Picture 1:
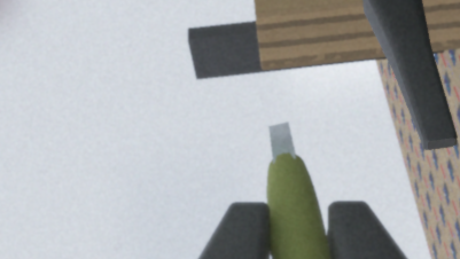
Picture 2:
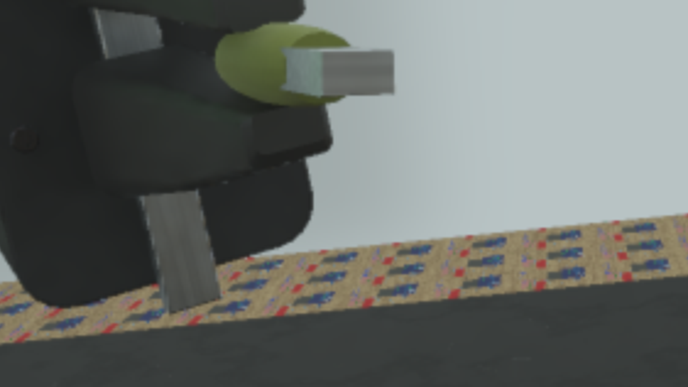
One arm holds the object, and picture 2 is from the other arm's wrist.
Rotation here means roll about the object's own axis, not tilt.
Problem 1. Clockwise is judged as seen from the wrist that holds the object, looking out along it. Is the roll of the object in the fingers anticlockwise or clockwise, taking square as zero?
Anticlockwise
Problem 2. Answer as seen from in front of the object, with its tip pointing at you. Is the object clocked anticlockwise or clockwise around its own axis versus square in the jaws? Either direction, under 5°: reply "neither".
Clockwise
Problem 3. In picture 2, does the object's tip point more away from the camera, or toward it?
Toward
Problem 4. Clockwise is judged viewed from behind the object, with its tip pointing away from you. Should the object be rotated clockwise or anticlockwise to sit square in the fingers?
Clockwise
